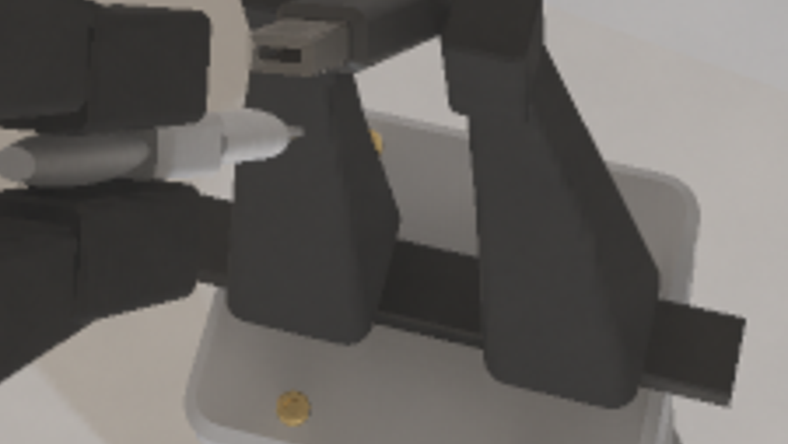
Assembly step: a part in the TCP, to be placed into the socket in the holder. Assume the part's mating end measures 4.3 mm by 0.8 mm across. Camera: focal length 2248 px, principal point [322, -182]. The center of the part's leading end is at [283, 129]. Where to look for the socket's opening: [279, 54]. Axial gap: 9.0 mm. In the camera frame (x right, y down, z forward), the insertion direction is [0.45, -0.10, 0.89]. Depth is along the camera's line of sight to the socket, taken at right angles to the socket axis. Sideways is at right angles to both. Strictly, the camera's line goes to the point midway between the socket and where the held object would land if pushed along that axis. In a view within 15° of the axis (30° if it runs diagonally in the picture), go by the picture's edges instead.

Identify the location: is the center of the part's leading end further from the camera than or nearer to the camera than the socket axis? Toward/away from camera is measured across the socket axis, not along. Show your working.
Tip at [283, 129], socket at [279, 54]
Gap along the axis ≈ 9.0 mm
Pushed straight in, it lands at [327, 109]
Its miss has a component of 22.4 px nearer to the camera
Scale that way ≈ 8.91 px/mm
Offset = 22.4 / 8.91 = 2.5 mm
Answer: Nearer
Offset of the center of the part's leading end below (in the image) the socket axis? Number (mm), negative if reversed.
6.7
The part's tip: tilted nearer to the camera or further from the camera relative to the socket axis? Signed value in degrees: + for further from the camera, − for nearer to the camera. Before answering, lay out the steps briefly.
Tip at [283, 129]
30 mm back along its center line: [118, 150]
If it were straight, that would be at [110, 211]
The difference has a component of 27.5 px nearer to the camera
At about 10.12 px/mm, that's 27.5 / 10.12 = 2.7 mm
Its rear end leans asin(2.7 / 30) = 5° that way, so its tip points further from the camera
Answer: 5
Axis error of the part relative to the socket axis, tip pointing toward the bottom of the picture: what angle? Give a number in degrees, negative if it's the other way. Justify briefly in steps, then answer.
Tip at [283, 129]
30 mm back along its center line: [118, 150]
If it were straight, that would be at [110, 211]
The difference has a component of 52.5 px toward the top of the picture
At about 12.37 px/mm, that's 52.5 / 12.37 = 4.2 mm
Its rear end leans asin(4.2 / 30) = 8° that way, so its tip points toward the bottom of the picture
Answer: 8
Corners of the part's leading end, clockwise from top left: [263, 123], [304, 127], [304, 136], [262, 132]
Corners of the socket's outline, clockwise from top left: [257, 45], [301, 49], [302, 63], [257, 59]
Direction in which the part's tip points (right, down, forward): [0.43, 0.07, 0.90]
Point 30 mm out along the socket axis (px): [114, 121]
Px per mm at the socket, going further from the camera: 8.8
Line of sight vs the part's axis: 27 degrees
